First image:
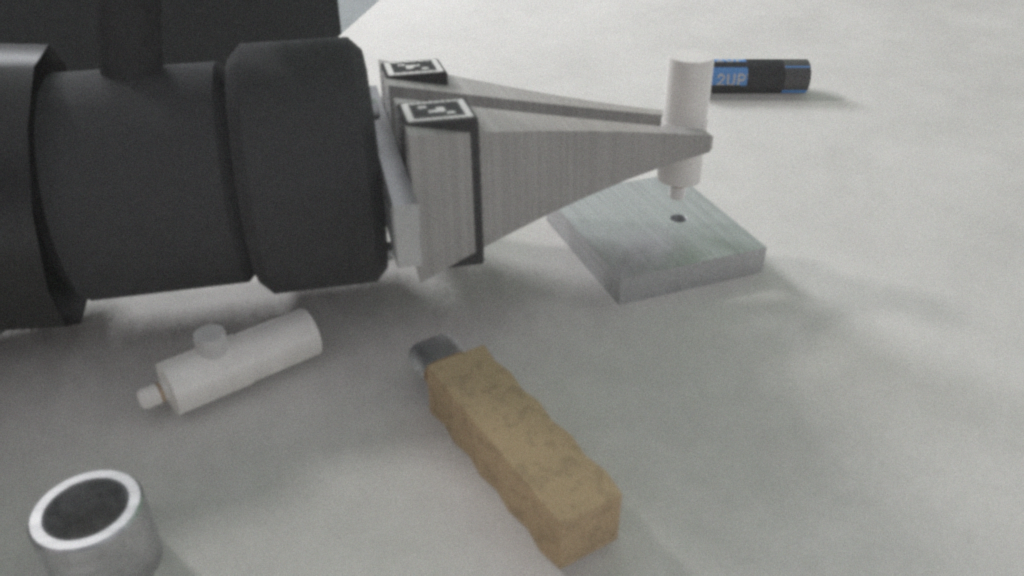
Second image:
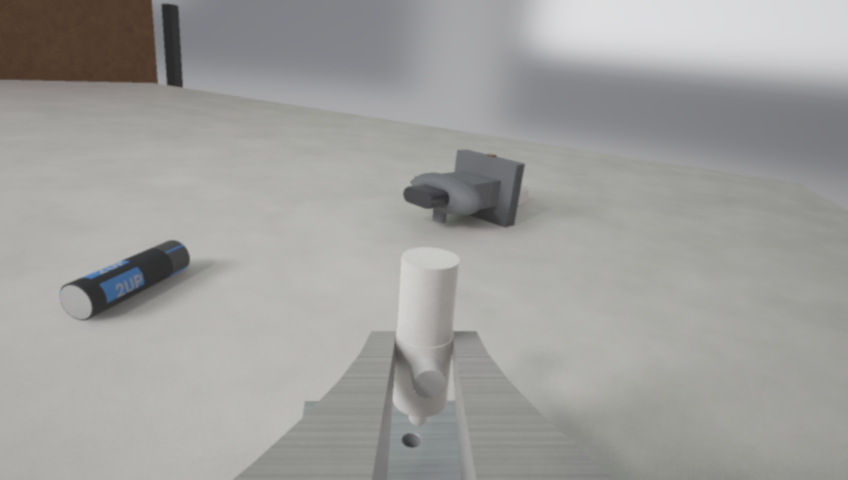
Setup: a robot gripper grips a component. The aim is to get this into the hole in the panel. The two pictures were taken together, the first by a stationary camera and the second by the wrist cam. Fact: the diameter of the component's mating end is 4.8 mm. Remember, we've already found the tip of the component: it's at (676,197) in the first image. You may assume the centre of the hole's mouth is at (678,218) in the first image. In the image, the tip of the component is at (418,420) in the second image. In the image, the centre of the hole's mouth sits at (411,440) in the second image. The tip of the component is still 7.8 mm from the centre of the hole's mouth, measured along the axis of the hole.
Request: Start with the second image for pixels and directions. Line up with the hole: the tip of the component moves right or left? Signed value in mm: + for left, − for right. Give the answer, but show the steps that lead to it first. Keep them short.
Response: Bottom at (418,420), hole at (411,440)
Gap along the axis ≈ 7.8 mm
Pushed straight in, it lands at (415,445)
Its miss has a component of 4.4 px right
Scale that way ≈ 4.04 px/mm
Offset = 4.4 / 4.04 = 1.1 mm
Answer: +1.1
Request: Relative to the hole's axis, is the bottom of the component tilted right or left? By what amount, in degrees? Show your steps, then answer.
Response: Bottom at (418,420)
30 mm back along its center line: (426,309)
If it were straight, that would be at (432,309)
The difference has a component of 5.4 px left
At about 4.55 px/mm, that's 5.4 / 4.55 = 1.2 mm
Its upper end leans asin(1.2 / 30) = 2° that way, so its bottom points right
Answer: 2° right
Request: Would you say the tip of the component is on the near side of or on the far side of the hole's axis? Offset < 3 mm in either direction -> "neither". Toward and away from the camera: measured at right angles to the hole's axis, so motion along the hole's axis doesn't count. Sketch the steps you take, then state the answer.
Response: The second image: bottom at (418,420), hole at (411,440)
The first image: bottom at (676,197), hole at (678,218)
Let g be the gap along the axis, d the offset away from the second image's camera, and s the offset to the right in the second image
s ≈ 1.1 mm
In the second image it looks 4.6 mm out along the axis: 0.74 g + 0.67 d = 4.6
In the first image it looks -1.2 mm across the axis (right is positive): 0.93 d + 0.37 s = -1.2
Solving: g = 7.8 mm, d = -1.7 mm
Answer: neither
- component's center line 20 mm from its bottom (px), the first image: (683,133)
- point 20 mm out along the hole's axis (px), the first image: (686,157)
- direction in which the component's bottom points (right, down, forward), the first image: [0.01, 0.85, 0.53]
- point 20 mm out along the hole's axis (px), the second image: (419,372)
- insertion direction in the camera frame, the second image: [-0.11, 0.94, 0.33]
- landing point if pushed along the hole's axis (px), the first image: (673,220)
